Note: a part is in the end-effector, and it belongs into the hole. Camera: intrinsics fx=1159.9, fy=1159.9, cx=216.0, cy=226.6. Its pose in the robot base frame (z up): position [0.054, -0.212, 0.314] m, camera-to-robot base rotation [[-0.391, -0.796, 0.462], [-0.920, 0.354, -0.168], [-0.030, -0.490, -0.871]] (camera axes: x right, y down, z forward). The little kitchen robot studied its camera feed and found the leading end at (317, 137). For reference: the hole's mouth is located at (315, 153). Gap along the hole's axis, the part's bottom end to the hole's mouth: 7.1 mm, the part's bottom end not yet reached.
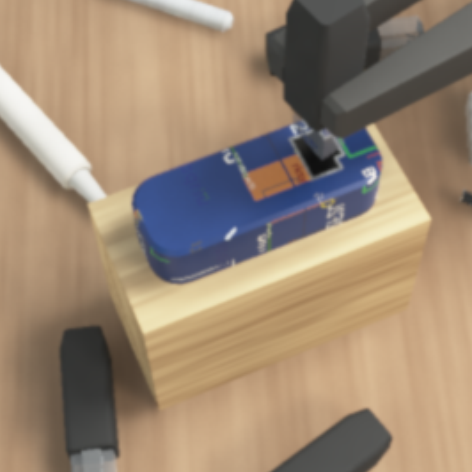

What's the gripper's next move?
Turn the part 13 degrees clockwise, as seen from its top. Then slide it straight in.
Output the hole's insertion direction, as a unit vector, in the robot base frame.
[0.00, 0.00, -1.00]
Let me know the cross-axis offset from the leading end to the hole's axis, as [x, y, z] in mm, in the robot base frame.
[0.0, 0.2, 0.0]
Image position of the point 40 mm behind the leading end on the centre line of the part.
(326, 33)
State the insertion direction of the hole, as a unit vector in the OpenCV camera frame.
[0.03, 0.49, 0.87]
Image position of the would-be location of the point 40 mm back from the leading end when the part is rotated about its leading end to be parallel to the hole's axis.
(326, 33)
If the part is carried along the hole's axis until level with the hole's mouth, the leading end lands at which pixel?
(316, 153)
